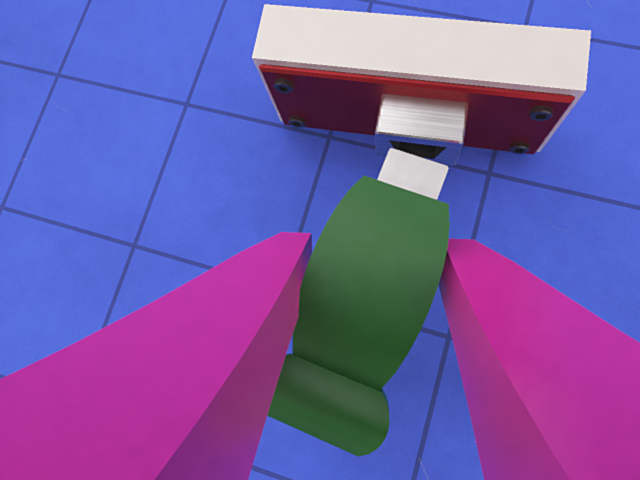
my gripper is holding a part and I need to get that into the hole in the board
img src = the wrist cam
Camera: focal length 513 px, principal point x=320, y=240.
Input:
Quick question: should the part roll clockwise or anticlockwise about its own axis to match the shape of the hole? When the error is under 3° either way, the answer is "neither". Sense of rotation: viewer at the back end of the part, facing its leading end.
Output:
neither
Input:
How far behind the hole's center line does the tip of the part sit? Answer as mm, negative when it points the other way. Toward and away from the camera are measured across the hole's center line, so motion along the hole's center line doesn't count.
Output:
-9.4
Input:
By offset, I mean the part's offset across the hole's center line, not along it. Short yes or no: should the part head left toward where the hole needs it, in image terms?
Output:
Yes
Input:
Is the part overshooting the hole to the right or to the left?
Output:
right
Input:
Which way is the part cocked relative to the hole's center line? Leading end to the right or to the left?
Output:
right
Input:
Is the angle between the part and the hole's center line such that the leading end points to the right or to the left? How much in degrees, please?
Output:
right, 11°
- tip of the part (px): x=418, y=163
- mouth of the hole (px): x=416, y=150
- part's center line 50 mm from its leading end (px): x=339, y=369
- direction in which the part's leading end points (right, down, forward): [0.37, -0.91, 0.17]
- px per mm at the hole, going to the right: 4.0
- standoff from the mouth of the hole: 7.1 mm
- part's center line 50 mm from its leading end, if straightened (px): x=384, y=383
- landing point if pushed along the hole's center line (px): x=422, y=135
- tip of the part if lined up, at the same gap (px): x=412, y=176
